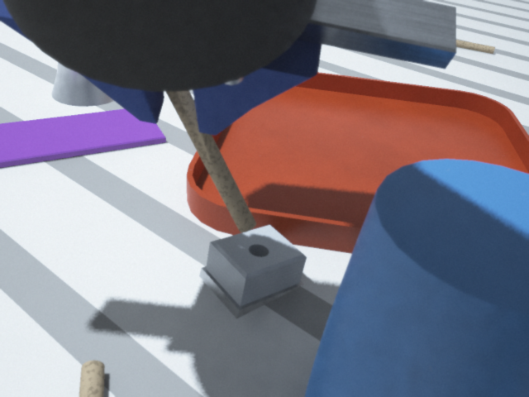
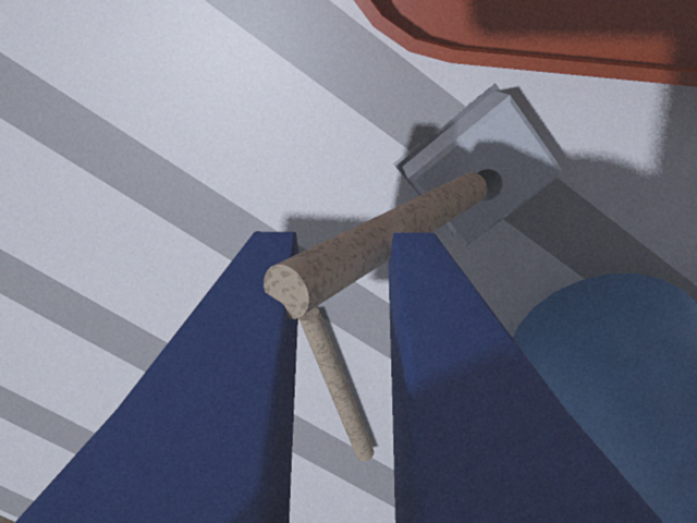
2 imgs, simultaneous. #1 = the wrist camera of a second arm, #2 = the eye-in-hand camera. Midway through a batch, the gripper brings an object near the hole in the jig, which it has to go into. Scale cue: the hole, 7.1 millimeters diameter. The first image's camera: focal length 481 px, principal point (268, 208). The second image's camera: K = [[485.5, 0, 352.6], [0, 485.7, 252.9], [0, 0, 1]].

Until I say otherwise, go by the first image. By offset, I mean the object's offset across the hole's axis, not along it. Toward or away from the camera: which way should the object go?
Toward the camera
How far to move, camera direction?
1.2 mm toward the camera.
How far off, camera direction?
1.2 mm too far from the camera.
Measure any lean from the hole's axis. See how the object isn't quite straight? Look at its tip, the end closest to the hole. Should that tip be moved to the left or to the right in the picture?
Left
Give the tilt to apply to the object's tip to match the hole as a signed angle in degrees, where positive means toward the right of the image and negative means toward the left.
-34°
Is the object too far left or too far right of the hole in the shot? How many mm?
Left, 5.3 mm
